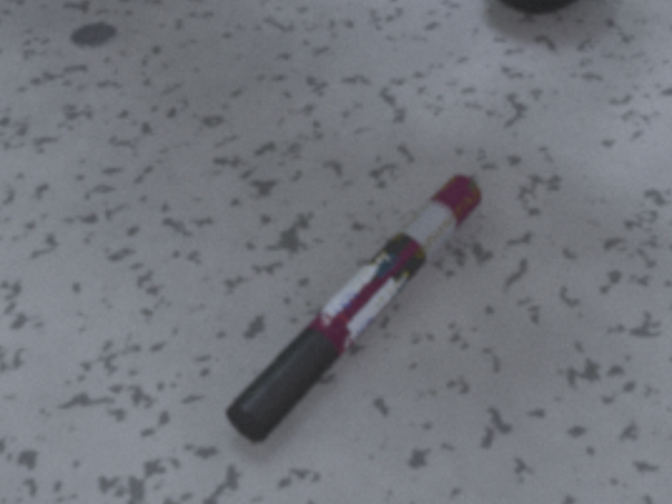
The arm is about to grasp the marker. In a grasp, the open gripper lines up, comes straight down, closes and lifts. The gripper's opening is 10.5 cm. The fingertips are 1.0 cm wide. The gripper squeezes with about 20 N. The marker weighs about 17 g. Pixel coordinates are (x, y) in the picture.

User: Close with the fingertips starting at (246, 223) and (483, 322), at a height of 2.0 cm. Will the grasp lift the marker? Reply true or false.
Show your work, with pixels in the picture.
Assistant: Way in: clear.
Between the pads: nothing. They close 0.4 cm short of it.
Answer: false
